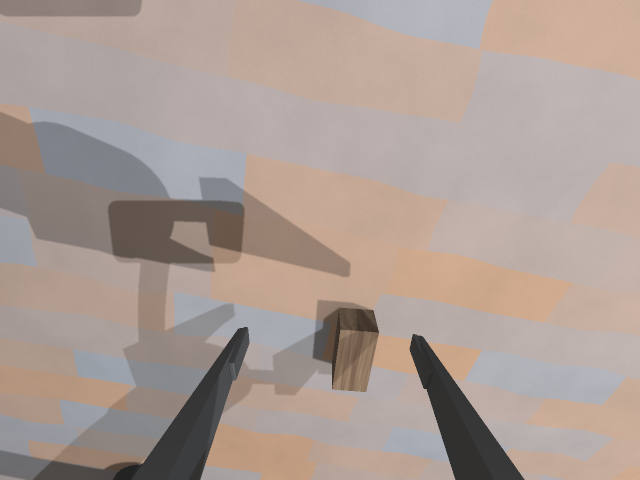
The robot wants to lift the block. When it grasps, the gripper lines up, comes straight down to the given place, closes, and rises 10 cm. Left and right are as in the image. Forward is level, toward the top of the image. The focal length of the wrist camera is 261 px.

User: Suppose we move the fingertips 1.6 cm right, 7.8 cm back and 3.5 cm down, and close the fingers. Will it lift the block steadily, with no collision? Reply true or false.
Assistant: false
